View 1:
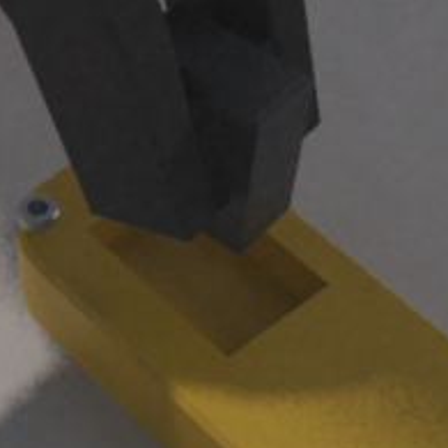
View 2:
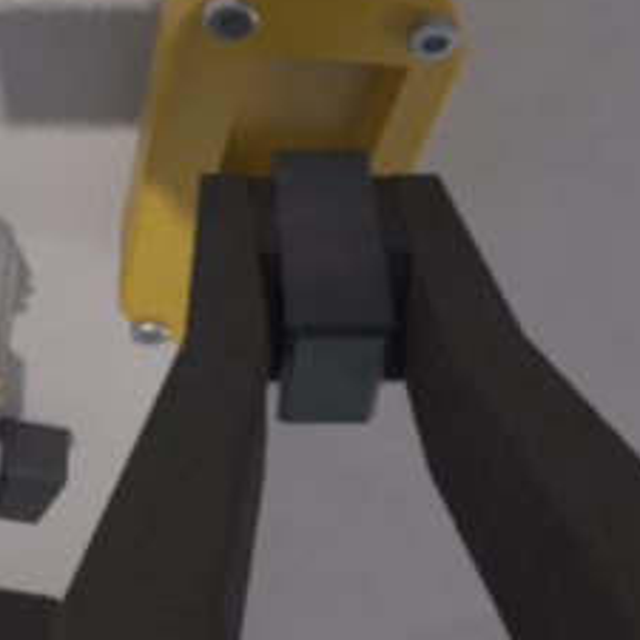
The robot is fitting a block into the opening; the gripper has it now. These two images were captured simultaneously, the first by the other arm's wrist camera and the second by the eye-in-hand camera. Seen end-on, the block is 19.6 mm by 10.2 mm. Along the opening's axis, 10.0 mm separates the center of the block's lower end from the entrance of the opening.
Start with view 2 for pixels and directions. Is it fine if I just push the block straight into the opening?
Not yet. Roll the block 8.6° clockwise, as seen from its tail end. Then slide it straight in.
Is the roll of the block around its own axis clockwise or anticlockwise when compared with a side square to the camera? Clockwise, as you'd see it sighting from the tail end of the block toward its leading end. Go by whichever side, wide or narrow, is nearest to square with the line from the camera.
Clockwise
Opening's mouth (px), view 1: (206, 256)
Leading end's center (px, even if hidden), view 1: (201, 197)
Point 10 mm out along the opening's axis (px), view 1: (212, 203)
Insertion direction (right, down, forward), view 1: [-0.01, 0.54, 0.84]
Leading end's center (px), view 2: (312, 196)
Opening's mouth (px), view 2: (304, 135)
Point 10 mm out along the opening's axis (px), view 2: (312, 204)
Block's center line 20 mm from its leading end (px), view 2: (330, 360)
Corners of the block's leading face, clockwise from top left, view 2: (280, 148), (356, 148), (341, 240), (272, 240)
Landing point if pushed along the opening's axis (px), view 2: (304, 126)
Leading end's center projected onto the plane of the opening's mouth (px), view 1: (195, 250)
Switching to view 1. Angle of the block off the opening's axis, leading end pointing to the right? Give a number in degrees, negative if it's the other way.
0.0
